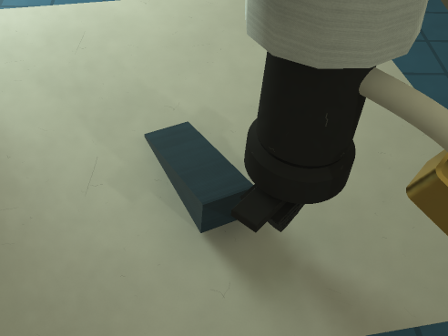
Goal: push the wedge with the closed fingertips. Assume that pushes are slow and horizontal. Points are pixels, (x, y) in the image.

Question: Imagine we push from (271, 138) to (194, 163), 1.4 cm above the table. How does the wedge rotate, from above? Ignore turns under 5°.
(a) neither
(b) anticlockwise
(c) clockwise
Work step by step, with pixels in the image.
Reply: In the image, it goes mostly left.
The center of mass is at (202, 176).
The push's line passes above the center of mass.
Pushing left, above the center of mass, turns it counterclockwise.
Answer: b
